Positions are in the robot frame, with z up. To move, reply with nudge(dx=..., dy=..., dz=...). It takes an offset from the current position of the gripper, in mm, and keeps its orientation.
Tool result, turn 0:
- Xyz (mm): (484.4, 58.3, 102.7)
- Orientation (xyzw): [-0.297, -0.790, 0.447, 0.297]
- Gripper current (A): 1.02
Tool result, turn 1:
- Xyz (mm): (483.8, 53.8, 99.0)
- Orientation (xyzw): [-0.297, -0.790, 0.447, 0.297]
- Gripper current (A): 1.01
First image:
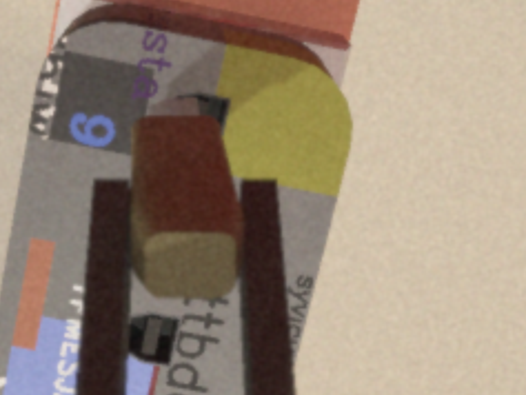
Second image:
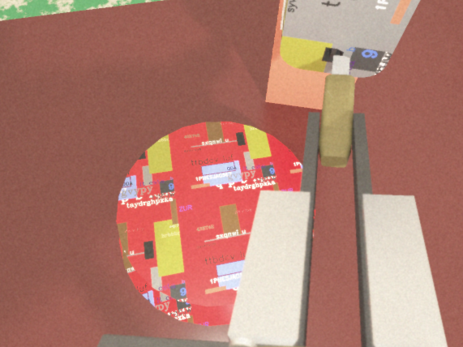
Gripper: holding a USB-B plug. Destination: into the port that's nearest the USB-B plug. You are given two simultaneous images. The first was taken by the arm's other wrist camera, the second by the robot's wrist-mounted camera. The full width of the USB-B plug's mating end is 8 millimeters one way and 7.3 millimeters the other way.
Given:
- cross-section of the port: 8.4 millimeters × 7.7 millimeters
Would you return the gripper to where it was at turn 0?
nudge(dx=0.6, dy=4.5, dz=3.7)
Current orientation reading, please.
[-0.297, -0.790, 0.447, 0.297]
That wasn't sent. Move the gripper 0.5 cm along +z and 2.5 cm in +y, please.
nudge(dx=0.0, dy=25.0, dz=5.0)
